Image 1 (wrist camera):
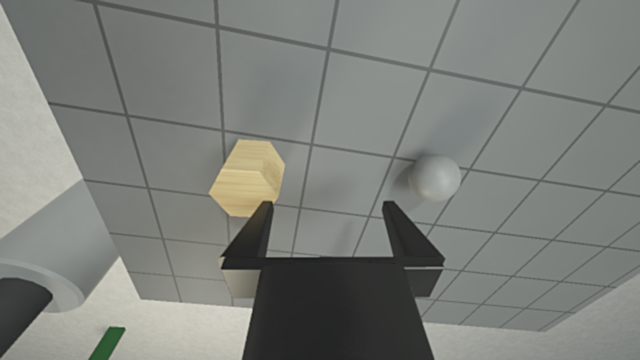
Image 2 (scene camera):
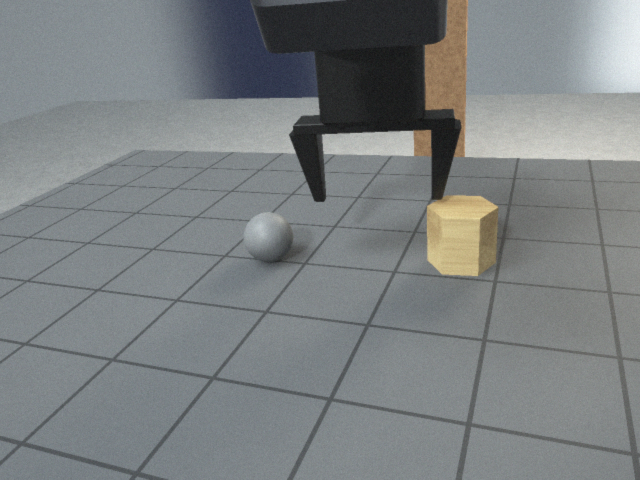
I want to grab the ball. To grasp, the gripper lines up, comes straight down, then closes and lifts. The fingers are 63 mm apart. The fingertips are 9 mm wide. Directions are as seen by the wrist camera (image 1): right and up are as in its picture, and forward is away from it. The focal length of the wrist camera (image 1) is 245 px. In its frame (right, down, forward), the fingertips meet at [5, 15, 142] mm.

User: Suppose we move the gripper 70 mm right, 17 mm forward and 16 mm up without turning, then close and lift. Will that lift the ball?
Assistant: Yes.

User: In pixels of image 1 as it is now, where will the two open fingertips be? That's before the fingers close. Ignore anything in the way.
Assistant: [387, 178] and [484, 178]

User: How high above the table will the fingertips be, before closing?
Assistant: 17 mm
